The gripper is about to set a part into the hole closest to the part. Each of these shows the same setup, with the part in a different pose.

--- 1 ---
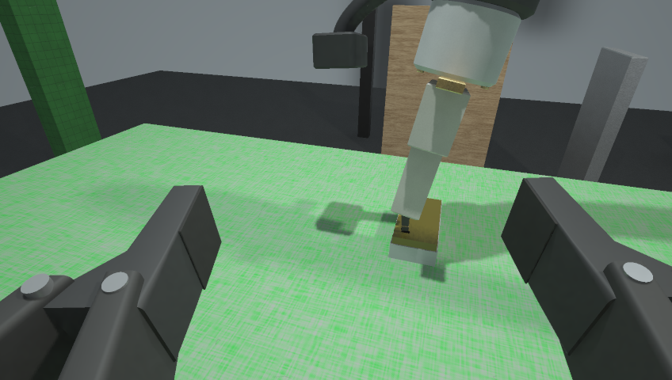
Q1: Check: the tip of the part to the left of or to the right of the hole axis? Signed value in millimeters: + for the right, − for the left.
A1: -0.8
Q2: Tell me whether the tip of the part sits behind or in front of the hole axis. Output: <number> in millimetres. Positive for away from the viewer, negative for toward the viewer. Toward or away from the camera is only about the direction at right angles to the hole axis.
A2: -1.3
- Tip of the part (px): (404, 230)
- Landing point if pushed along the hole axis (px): (404, 232)

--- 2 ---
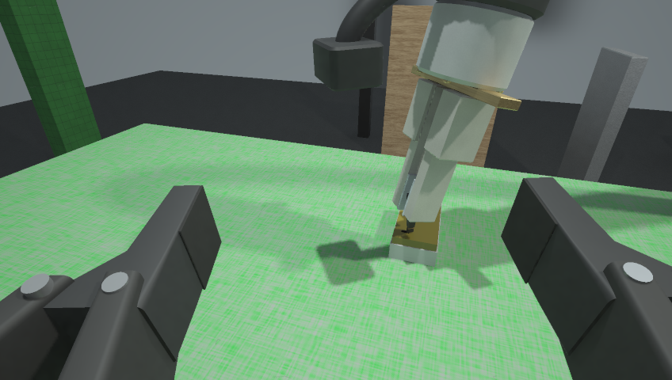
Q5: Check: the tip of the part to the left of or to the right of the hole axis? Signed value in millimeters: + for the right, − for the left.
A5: 3.5
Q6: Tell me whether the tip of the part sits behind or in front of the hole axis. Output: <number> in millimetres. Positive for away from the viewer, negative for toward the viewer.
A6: -0.2
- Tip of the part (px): (409, 231)
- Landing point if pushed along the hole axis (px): (409, 232)

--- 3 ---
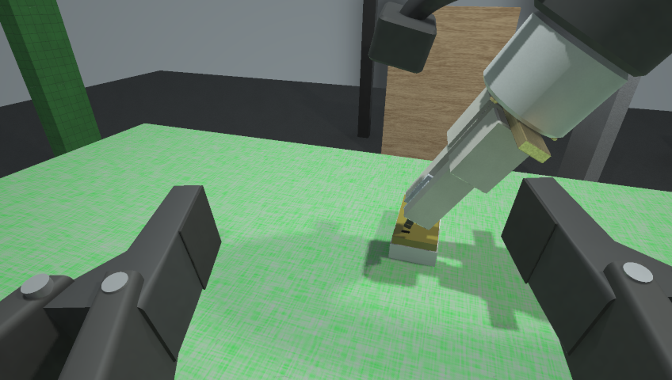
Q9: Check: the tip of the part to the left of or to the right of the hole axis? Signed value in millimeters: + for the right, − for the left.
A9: 0.6
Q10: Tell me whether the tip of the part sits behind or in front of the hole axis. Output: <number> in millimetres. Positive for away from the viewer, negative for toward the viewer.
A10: -1.1
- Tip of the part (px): (407, 227)
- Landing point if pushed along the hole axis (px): (406, 232)

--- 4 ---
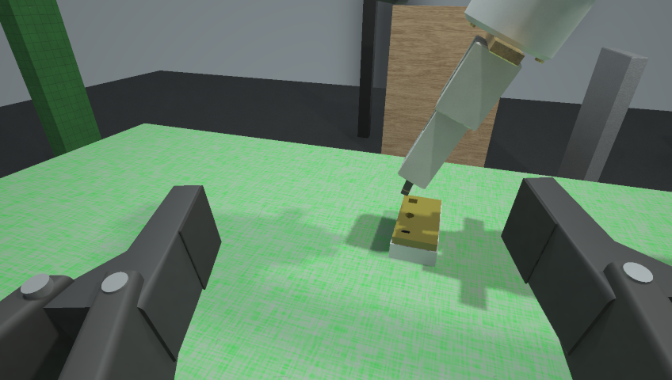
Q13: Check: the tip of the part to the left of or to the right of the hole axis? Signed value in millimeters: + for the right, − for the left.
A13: -4.9
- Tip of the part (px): (404, 194)
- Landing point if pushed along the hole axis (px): (399, 231)

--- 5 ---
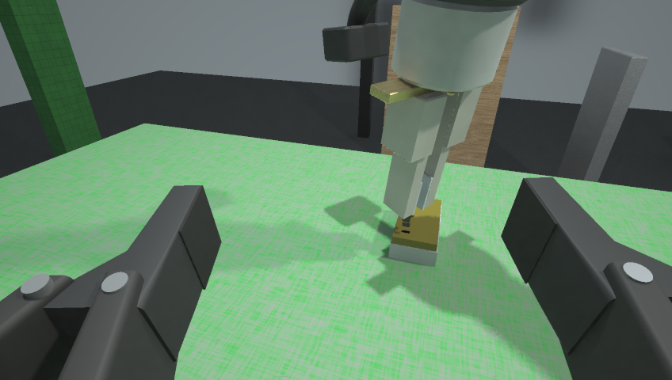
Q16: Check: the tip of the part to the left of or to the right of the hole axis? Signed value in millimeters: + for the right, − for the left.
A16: -0.2
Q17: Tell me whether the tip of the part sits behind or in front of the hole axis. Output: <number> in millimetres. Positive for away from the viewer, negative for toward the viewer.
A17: -2.8
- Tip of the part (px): (406, 226)
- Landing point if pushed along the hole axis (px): (405, 233)

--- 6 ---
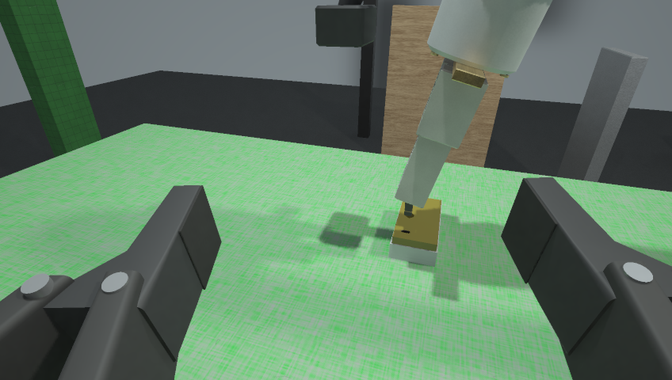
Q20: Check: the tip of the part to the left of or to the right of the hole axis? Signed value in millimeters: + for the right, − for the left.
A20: 0.0
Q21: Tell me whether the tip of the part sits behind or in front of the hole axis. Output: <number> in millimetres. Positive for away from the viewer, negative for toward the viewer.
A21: 0.0
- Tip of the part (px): (407, 215)
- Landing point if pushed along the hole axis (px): (405, 231)

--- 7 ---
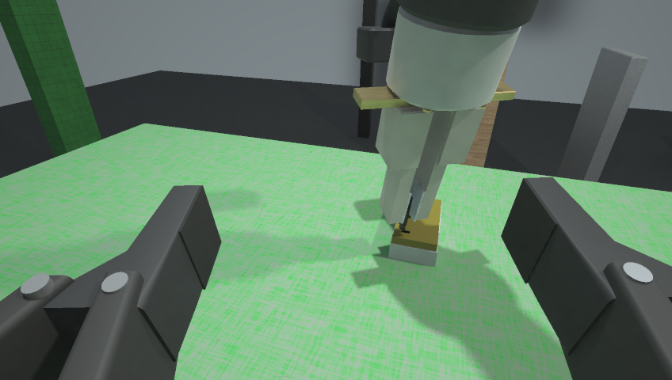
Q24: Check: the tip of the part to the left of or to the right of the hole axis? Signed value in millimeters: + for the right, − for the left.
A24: -3.2
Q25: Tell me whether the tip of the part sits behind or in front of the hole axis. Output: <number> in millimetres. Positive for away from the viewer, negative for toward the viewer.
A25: 0.1
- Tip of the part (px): (402, 229)
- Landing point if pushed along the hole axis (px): (401, 230)

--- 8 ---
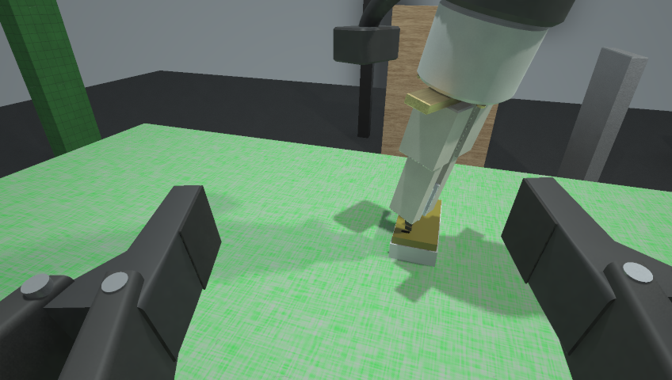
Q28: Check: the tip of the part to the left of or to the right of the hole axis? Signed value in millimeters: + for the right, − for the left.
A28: 1.8
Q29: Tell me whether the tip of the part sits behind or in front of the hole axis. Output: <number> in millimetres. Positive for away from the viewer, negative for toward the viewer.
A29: -0.1
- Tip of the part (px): (408, 229)
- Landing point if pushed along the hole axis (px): (407, 232)
